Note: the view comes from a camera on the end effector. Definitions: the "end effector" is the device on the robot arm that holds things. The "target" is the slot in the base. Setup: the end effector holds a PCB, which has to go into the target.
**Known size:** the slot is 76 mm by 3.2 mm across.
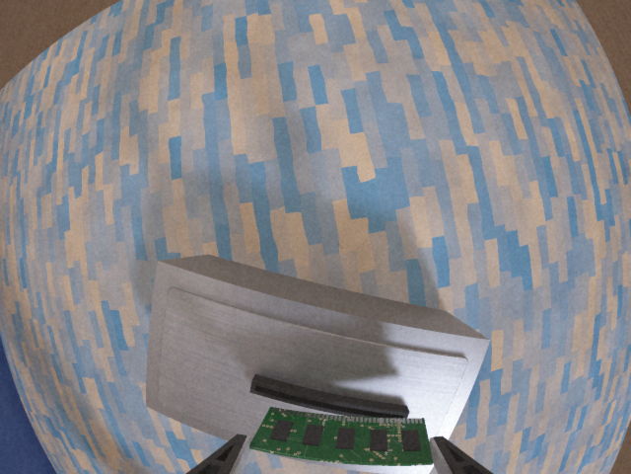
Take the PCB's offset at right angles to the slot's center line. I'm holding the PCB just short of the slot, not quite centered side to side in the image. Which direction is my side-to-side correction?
Leftward.
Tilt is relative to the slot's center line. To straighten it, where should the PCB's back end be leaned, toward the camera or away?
It should be leaned toward the camera.
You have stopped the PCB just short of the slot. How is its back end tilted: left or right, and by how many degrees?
Left, 7°
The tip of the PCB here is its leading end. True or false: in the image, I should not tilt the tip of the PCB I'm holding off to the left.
False
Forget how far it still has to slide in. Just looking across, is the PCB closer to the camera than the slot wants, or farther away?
farther away
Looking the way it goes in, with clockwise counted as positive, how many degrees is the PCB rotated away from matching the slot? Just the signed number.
-12
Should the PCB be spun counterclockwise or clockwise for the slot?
Clockwise
